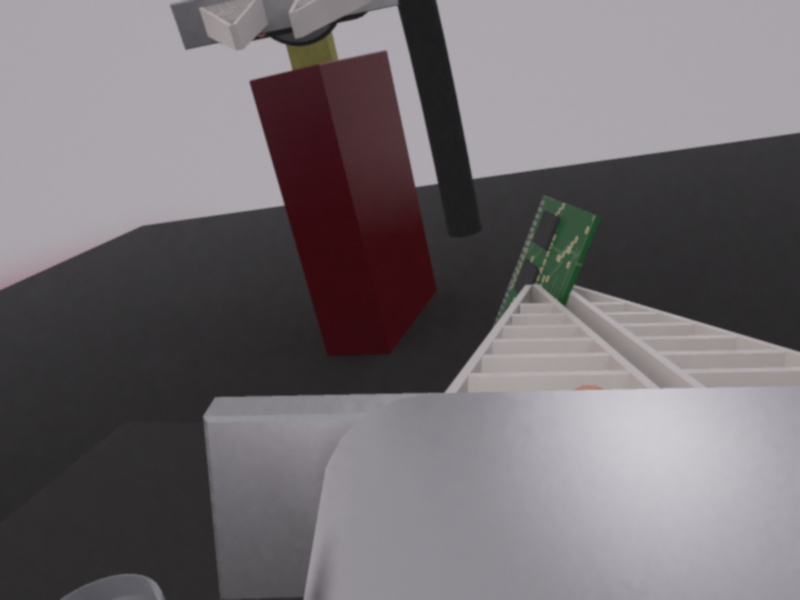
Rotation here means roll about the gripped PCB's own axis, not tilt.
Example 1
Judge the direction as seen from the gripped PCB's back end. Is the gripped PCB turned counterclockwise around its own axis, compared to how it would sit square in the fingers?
no
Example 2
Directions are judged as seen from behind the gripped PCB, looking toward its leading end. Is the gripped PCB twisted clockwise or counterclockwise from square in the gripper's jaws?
clockwise
